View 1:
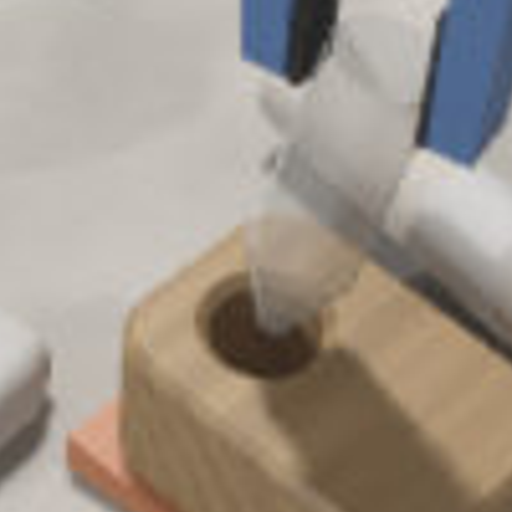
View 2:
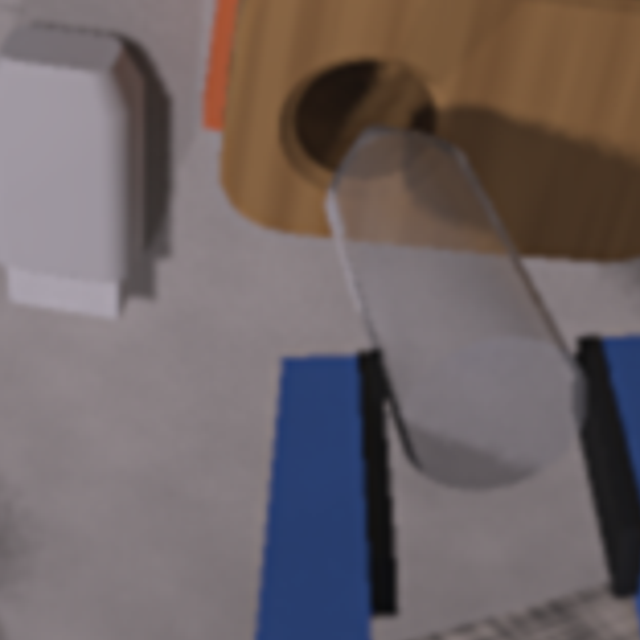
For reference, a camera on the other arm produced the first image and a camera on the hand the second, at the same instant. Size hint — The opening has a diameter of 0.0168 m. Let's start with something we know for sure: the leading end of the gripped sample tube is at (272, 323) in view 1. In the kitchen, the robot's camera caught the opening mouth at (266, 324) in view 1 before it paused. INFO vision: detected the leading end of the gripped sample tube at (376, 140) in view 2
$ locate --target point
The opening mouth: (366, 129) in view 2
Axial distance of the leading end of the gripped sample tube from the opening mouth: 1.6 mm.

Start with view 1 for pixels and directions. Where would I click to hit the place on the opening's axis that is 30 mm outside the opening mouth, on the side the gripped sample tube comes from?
(285, 181)

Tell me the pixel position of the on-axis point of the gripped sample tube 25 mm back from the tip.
(324, 204)

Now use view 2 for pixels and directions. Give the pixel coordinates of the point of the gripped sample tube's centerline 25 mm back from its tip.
(423, 250)

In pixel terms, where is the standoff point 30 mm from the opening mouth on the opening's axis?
(377, 300)

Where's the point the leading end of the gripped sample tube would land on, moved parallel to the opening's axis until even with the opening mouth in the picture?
(376, 132)

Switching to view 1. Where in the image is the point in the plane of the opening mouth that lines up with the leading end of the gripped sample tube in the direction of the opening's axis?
(271, 330)

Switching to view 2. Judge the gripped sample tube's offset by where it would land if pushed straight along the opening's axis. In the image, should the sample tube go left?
Yes

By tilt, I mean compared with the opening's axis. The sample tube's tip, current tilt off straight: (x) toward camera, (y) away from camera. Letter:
y

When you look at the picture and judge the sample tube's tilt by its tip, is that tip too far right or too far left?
The tip is too far left.

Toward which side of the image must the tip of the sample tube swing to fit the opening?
Right
